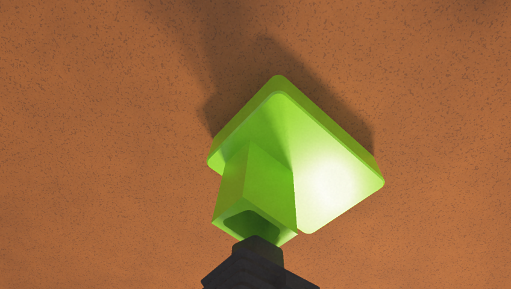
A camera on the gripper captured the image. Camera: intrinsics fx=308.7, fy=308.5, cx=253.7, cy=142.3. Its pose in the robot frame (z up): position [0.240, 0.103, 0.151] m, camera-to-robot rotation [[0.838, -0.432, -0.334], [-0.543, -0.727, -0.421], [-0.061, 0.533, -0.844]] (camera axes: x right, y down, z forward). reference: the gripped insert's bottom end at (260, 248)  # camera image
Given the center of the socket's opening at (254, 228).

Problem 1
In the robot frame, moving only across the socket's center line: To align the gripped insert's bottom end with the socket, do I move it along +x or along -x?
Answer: +x

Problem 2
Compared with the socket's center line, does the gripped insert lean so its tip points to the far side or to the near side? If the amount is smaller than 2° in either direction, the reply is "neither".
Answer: neither

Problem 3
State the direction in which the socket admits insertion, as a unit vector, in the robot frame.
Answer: [0.00, 0.00, -1.00]

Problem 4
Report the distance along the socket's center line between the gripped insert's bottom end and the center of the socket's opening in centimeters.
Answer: 0.4 cm

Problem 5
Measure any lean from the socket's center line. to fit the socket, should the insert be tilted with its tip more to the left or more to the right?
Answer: right

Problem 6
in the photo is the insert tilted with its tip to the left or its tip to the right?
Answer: left

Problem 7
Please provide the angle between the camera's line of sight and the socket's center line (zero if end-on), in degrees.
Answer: 48°

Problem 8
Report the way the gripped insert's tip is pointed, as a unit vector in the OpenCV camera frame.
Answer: [0.02, -0.55, 0.84]

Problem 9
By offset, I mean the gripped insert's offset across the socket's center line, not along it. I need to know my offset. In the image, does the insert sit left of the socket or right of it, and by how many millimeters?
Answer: Right of it, 3 mm

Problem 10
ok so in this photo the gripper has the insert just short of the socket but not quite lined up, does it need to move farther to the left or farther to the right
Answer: farther to the left

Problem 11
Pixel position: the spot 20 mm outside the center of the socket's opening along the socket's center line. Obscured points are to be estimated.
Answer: (251, 272)

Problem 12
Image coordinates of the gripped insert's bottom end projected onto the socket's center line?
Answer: (253, 235)

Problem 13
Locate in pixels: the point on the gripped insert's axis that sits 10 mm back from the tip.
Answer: (260, 270)

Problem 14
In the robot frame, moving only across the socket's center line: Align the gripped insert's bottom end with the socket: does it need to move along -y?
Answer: No

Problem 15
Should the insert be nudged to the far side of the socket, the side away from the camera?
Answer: No

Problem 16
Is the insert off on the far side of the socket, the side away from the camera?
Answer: Yes

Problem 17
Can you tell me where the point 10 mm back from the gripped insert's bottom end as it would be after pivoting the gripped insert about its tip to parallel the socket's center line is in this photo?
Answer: (259, 270)

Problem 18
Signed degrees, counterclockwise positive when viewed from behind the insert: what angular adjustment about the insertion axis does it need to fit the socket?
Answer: -2

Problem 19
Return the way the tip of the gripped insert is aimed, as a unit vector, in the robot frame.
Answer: [-0.03, 0.04, -1.00]

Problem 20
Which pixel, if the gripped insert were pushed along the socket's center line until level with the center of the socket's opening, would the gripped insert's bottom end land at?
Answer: (260, 241)
